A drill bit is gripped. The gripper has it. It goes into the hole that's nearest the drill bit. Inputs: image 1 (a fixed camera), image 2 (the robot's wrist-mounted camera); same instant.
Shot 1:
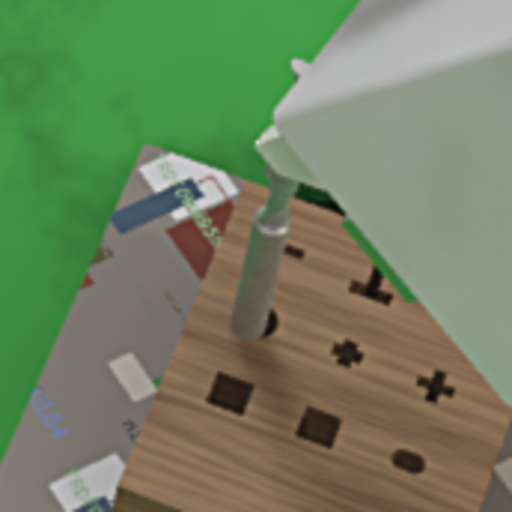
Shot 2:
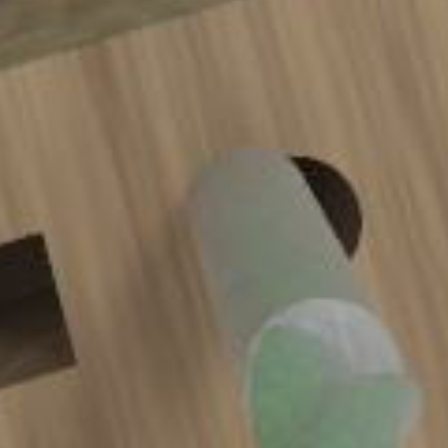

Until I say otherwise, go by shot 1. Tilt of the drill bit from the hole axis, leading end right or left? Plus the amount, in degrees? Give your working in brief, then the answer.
Leading end at (247, 326)
30 mm back along its center line: (268, 234)
If it were straight, that would be at (269, 232)
The difference has a component of 0.1 px left
At about 5.78 px/mm, that's 0.1 / 5.78 = 0.0 mm
Its tail end leans asin(0.0 / 30) = 0° that way
Answer: 0°
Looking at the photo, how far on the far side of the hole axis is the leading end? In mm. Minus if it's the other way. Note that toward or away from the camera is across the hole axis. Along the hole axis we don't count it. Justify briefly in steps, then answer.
Shot 1: leading end at (247, 326), hole at (259, 320)
Shot 2: leading end at (249, 205), hole at (297, 223)
Let g be the gap along the axis, d the offset away from shot 1's camera, and s the offset to the right in shot 1
s ≈ -1.9 mm
In shot 1 it looks -1.5 mm out along the axis: 0.56 g + 0.83 d = -1.5
In shot 2 it looks -1.7 mm across the axis (right is positive): 0.99 d - 0.13 s = -1.7
Solving: g = 0.2 mm, d = -2.0 mm
Answer: -2.0
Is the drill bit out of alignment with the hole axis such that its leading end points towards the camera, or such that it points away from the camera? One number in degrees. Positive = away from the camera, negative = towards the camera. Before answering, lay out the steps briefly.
Leading end at (247, 326)
30 mm back along its center line: (268, 234)
If it were straight, that would be at (269, 232)
The difference has a component of 2.1 px towards the camera
At about 4.73 px/mm, that's 2.1 / 4.73 = 0.4 mm
Its tail end leans asin(0.4 / 30) = 1° that way, so its leading end points away from the camera
Answer: 1
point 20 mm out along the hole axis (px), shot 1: (274, 258)
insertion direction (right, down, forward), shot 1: [-0.05, 0.66, 0.75]
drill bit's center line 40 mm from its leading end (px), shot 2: (338, 420)
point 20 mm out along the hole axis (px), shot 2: (348, 312)
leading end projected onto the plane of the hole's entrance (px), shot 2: (249, 205)
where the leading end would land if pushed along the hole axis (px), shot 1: (247, 326)
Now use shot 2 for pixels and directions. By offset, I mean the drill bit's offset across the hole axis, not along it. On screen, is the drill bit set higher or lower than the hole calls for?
higher
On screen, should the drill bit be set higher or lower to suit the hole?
lower
